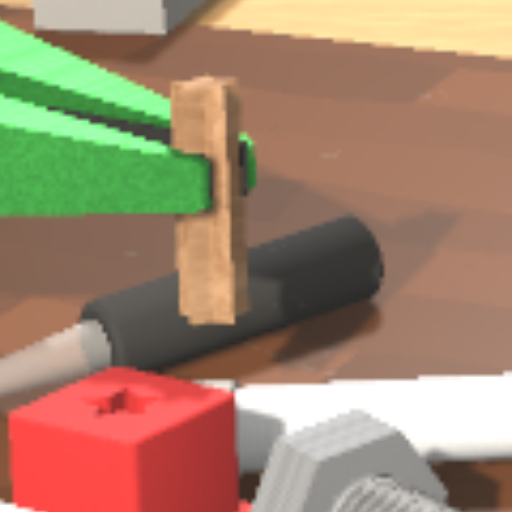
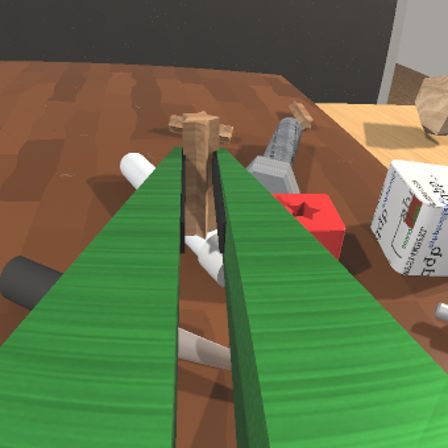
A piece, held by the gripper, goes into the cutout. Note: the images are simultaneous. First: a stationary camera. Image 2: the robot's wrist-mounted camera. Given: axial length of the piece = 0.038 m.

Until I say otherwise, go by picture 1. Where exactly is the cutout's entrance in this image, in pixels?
(122, 403)

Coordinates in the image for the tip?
(214, 317)

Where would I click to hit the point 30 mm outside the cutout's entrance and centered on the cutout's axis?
(113, 212)

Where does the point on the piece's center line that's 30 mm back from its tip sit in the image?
(206, 135)

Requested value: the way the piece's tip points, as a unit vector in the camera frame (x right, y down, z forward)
[0.02, 0.98, 0.17]

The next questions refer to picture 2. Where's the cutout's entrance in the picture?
(303, 210)

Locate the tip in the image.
(199, 230)

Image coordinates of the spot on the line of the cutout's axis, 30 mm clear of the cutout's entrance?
(314, 130)

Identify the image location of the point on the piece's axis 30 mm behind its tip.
(199, 144)

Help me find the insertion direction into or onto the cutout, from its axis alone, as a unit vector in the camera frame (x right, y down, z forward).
[0.00, 0.91, 0.42]

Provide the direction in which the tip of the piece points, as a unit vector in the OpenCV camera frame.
[0.02, 0.90, 0.44]

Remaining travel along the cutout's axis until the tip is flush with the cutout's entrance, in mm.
0.3 mm

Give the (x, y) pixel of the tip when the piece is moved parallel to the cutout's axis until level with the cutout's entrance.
(199, 231)

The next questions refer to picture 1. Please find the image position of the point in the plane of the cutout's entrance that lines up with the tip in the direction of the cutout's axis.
(214, 319)

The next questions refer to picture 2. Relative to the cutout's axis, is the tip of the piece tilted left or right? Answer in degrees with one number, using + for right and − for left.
1.0

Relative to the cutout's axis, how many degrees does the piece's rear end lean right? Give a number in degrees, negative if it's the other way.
-1.0

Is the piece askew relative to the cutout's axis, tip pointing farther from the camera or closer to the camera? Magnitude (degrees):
farther, 1.3°

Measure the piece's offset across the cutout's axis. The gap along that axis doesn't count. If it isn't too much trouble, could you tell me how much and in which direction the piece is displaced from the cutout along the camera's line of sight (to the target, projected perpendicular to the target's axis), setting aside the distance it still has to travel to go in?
18.7 mm toward the camera
